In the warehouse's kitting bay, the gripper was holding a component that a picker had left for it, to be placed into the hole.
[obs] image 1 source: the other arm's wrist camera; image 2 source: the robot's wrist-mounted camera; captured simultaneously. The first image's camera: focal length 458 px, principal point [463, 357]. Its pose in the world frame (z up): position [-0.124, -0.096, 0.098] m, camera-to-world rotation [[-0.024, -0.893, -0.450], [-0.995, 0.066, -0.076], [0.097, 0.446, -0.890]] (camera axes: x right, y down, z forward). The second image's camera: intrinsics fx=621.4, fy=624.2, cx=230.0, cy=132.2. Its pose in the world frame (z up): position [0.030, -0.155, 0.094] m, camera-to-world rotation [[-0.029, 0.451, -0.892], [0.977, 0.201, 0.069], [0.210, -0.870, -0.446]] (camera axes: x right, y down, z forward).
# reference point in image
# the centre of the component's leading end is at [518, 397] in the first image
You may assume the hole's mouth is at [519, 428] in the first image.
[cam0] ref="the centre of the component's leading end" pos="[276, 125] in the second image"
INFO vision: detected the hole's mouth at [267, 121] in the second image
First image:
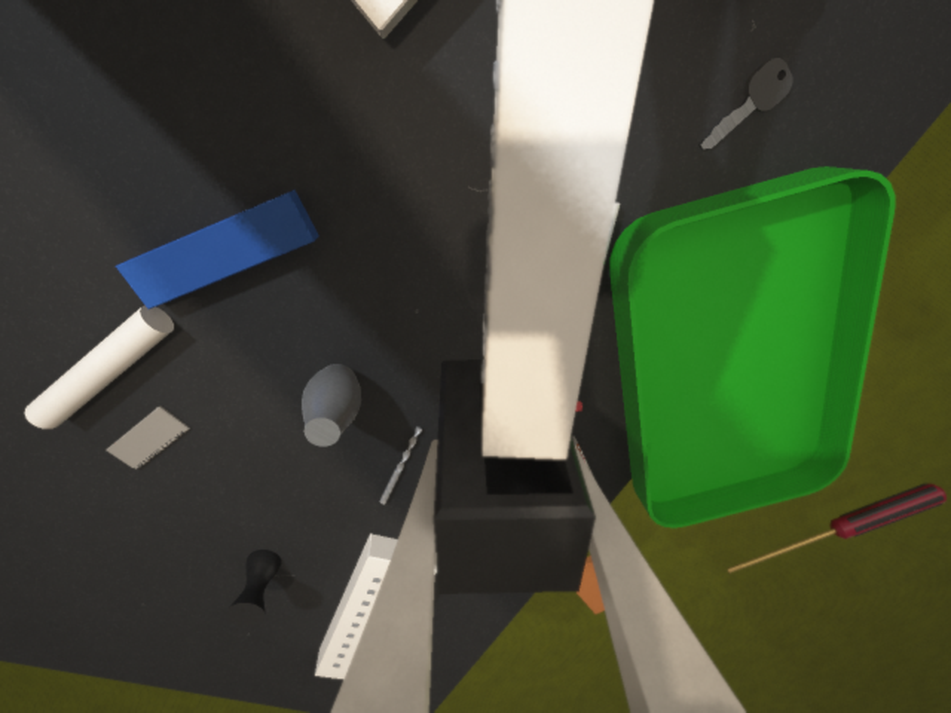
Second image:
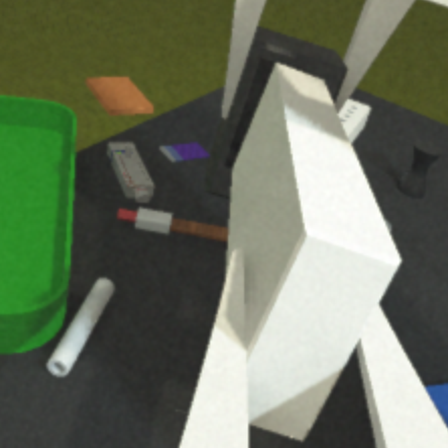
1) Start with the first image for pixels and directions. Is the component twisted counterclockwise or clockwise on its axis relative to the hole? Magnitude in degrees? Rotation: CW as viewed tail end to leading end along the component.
3° clockwise
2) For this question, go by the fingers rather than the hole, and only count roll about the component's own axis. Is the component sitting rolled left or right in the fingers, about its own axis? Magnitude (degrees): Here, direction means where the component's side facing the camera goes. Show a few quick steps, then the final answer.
Across its leading end, its midline runs from [486, 396] to [550, 398]
Square in the fingers, that would run from [488, 404] to [546, 391]
So it's rolled about 22° left
Answer: 22° left
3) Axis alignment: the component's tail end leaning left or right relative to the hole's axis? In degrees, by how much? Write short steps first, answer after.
Leading end at [518, 397]
50 mm back along its center line: [536, 219]
If it were straight, that would be at [530, 219]
The difference has a component of 5.8 px right
At about 4.59 px/mm, that's 5.8 / 4.59 = 1.3 mm
Its tail end leans asin(1.3 / 50) = 1° that way, so its leading end points left
Answer: 1° right
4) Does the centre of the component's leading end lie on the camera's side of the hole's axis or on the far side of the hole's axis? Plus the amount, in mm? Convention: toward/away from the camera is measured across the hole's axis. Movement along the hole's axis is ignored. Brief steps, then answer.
The first image: leading end at [518, 397], hole at [519, 428]
The second image: leading end at [276, 125], hole at [267, 121]
Let g be the gap along the axis, d the offset away from the first image's camera, and s the offset to the right in the first image
s ≈ -0.9 mm
In the first image it looks 8.5 mm out along the axis: 0.74 g + 0.67 d = 8.5
In the second image it looks 3.5 mm across the axis (right is positive): -0.58 d - 0.81 s = 3.5
Solving: g = 15.8 mm, d = -4.8 mm
Answer: 4.8 mm to the camera's side
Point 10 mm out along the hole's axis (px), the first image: [521, 403]
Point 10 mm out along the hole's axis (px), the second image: [268, 129]
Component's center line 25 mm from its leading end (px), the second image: [279, 148]
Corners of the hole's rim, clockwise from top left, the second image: [260, 57], [312, 73], [273, 180], [224, 166]
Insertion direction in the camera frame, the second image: [0.00, -0.35, 0.94]
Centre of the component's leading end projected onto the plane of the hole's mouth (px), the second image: [274, 112]
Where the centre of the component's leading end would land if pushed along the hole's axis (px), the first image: [515, 439]
